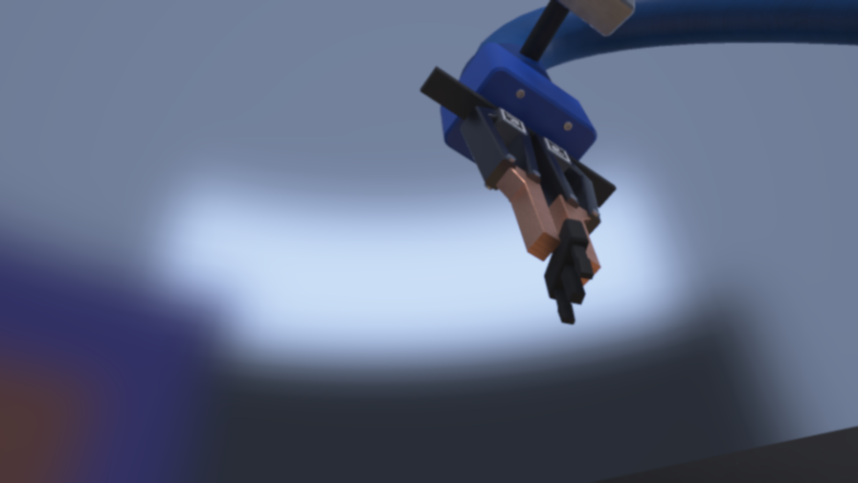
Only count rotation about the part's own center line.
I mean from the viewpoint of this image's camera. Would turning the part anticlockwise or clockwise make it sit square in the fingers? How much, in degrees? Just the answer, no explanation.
22 deg clockwise

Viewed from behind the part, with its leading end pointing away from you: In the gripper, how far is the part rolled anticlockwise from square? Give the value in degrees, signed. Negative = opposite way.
-22
